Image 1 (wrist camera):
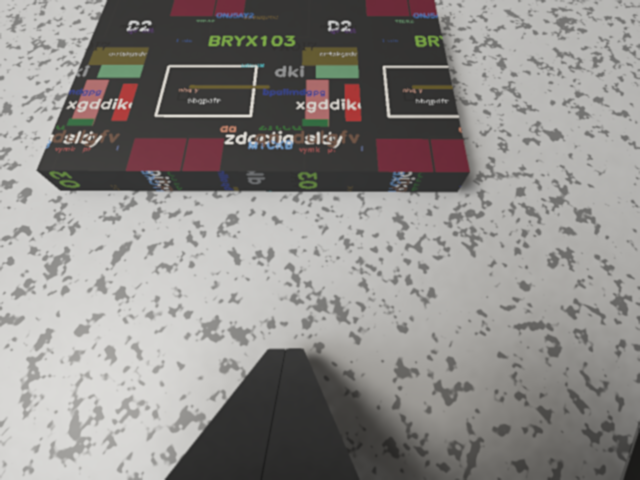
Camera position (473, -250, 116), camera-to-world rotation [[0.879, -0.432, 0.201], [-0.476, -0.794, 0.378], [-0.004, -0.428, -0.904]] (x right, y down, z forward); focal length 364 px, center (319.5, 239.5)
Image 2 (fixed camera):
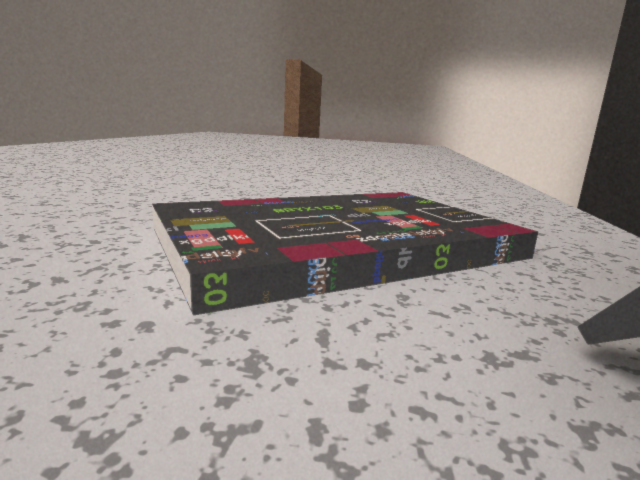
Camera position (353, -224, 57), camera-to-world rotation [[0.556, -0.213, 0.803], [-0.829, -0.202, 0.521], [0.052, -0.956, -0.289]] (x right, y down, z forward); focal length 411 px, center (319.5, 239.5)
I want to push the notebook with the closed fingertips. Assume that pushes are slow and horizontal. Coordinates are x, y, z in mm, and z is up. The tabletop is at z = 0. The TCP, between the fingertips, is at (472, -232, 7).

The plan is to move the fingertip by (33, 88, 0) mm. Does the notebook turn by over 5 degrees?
No.
